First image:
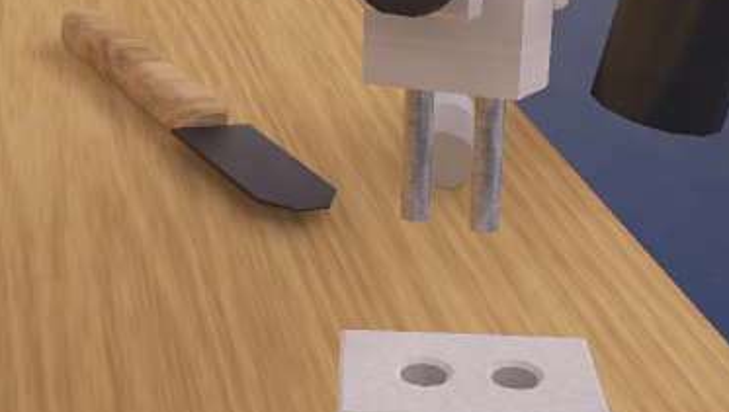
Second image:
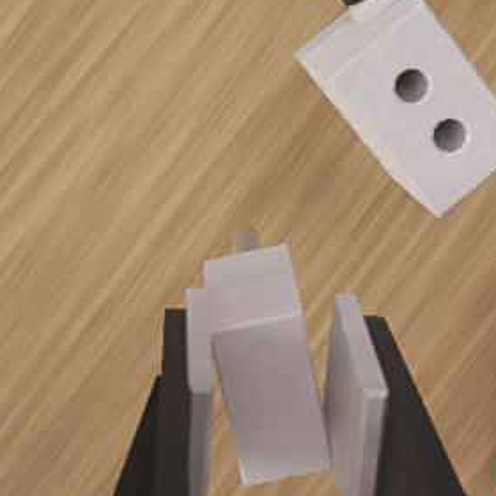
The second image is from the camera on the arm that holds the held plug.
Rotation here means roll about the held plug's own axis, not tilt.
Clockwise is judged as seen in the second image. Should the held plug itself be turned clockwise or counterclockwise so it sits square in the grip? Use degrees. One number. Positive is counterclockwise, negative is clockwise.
-15
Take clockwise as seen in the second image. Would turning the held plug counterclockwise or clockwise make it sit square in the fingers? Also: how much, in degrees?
15° clockwise
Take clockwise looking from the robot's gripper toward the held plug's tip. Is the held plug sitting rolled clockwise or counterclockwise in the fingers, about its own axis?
Counterclockwise
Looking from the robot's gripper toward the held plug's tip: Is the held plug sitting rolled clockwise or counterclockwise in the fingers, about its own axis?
Counterclockwise
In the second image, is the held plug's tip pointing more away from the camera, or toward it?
Away
